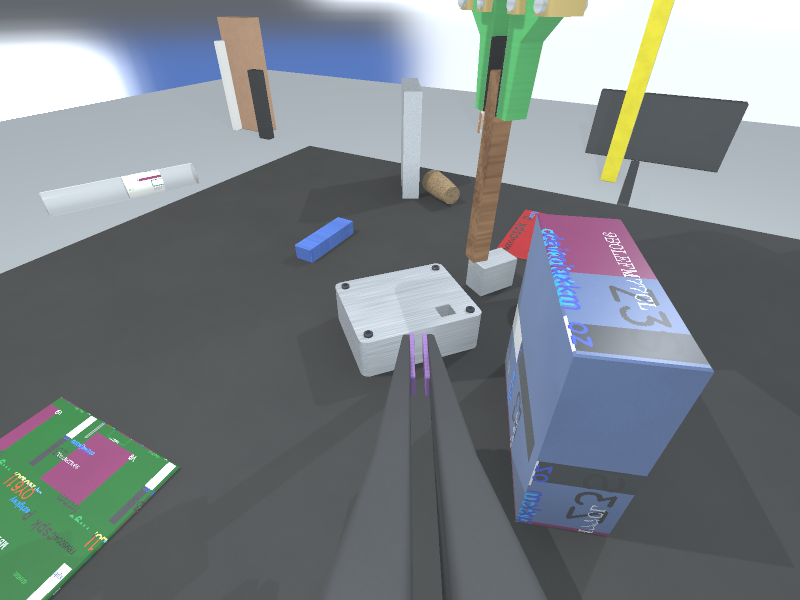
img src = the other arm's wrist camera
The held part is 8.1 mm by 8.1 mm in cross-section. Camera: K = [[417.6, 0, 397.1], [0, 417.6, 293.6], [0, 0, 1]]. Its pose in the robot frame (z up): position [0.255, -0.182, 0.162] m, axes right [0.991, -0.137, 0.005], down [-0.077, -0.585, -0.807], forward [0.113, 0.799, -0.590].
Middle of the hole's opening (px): [445, 310]
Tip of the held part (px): [476, 258]
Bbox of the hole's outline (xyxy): [434, 304, 456, 316]
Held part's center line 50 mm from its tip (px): [491, 158]
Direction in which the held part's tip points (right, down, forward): [-0.02, 0.80, 0.60]
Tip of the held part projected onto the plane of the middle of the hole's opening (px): [469, 305]
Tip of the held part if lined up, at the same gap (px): [449, 263]

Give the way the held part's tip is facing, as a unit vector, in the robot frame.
[-0.01, 0.01, -1.00]

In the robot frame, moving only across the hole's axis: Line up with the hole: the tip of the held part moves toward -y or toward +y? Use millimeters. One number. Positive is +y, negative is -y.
-2.6

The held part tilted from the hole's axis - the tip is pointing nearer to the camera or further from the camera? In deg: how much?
Further, 0.3°

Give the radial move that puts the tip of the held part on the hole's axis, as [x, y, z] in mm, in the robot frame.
[-14.2, -2.6, 0.0]

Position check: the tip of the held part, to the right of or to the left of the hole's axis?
Right

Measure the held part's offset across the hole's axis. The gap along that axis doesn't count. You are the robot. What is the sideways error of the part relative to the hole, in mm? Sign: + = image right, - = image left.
+12.7 mm

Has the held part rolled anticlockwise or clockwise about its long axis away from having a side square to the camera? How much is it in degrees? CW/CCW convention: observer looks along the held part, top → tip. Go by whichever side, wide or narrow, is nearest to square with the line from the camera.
Anticlockwise, 33.7°

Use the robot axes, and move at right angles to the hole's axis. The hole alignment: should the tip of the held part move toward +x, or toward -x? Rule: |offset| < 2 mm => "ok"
-x

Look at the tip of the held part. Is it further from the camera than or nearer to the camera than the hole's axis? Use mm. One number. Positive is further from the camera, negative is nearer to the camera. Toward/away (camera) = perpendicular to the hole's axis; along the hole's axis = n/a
+7.0
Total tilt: 1.0°
